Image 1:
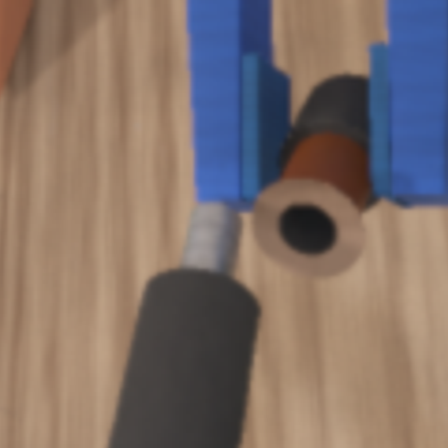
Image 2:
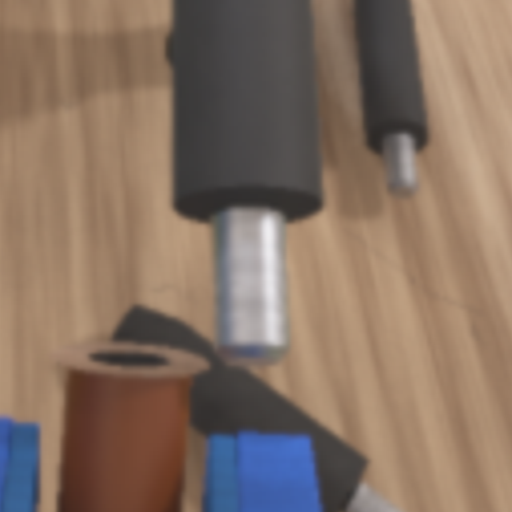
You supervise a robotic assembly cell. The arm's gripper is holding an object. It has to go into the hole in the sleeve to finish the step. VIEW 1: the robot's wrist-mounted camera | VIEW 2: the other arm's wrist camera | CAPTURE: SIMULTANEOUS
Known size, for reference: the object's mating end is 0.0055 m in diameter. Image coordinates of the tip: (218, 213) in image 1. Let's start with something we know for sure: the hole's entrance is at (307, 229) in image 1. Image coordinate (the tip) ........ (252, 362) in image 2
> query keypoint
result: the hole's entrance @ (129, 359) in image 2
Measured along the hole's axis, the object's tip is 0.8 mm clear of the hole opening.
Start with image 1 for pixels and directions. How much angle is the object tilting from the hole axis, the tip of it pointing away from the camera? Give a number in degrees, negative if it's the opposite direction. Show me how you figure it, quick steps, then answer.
If it were straight, the object would be seen about 36° from end-on
It's seen about 52° from end-on
Its tail end leans 52 - 36 = 16° farther from the camera, so its tip points closer to the camera
=> -16
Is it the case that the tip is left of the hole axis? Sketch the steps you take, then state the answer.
Tip at (218, 213), hole at (307, 229)
Gap along the axis ≈ 0.8 mm
Pushed straight in, it lands at (220, 209)
Its miss has a component of 86.9 px left
Scale that way ≈ 9.99 px/mm
Offset = 86.9 / 9.99 = 8.7 mm
=> Yes
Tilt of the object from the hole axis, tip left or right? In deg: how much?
Left, 13°
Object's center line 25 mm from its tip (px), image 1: (176, 436)
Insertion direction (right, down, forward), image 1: [0.35, -0.40, 0.85]
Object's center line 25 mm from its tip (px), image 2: (242, 32)
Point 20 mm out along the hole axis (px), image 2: (147, 80)
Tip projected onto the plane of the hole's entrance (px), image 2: (251, 374)
